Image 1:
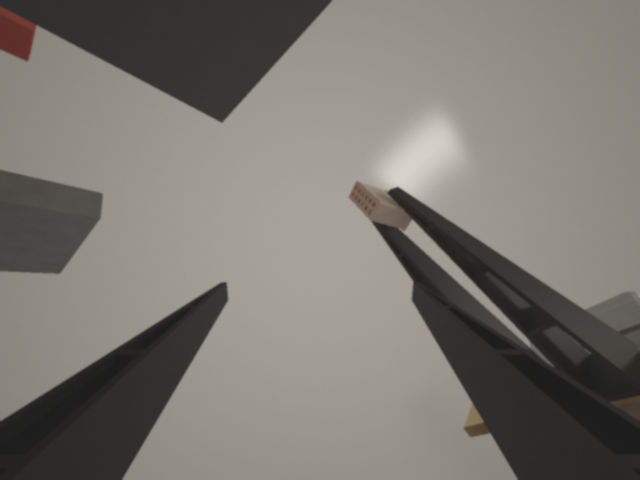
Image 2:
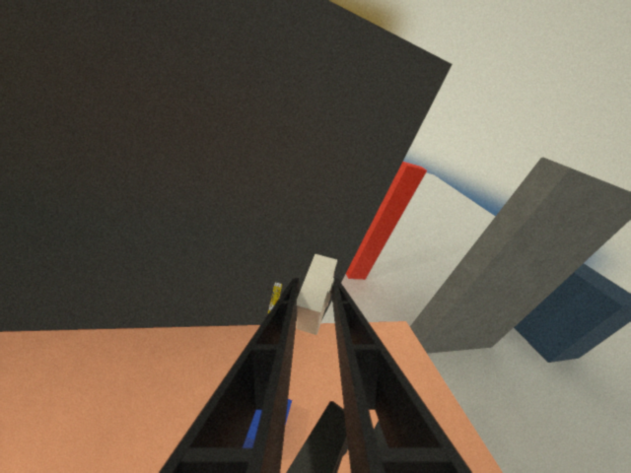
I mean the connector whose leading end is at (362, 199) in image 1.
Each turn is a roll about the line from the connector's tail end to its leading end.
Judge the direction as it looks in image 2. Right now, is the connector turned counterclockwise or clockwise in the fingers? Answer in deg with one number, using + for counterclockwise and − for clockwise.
-17
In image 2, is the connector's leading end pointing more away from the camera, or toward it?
away
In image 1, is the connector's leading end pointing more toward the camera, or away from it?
toward
